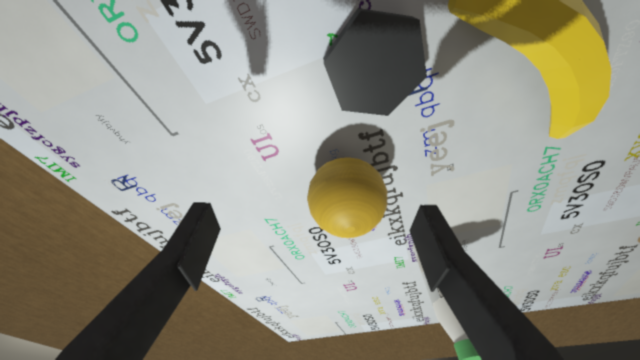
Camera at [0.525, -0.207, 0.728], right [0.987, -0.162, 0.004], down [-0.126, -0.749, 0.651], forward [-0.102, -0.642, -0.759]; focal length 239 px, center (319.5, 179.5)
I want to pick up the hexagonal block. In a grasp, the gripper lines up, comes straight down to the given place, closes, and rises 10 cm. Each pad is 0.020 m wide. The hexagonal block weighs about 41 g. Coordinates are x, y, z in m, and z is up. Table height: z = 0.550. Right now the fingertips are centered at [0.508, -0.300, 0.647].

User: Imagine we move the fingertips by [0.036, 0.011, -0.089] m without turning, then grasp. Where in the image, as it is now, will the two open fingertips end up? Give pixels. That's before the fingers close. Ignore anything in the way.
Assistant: [293, 109] and [428, 111]

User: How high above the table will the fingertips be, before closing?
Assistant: 0.009 m

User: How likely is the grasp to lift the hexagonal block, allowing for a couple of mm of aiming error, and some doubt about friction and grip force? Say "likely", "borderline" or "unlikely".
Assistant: borderline

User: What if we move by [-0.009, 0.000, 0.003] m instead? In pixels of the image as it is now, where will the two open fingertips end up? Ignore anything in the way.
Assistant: [197, 222] and [397, 224]

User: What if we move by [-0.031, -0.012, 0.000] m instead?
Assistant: [173, 236] and [355, 238]
